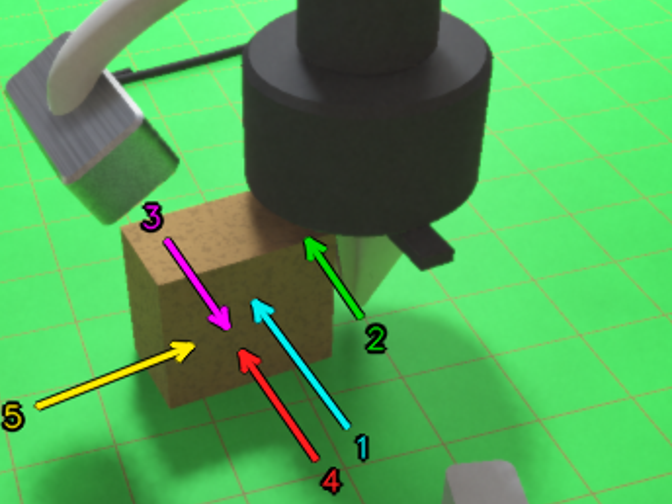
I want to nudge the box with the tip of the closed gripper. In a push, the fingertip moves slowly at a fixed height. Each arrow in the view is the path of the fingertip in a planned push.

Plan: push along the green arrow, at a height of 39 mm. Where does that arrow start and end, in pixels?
From (360, 316) to (308, 240)

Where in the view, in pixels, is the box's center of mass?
(229, 293)

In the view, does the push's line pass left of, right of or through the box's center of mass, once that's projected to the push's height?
Right of it

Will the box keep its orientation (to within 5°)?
No.
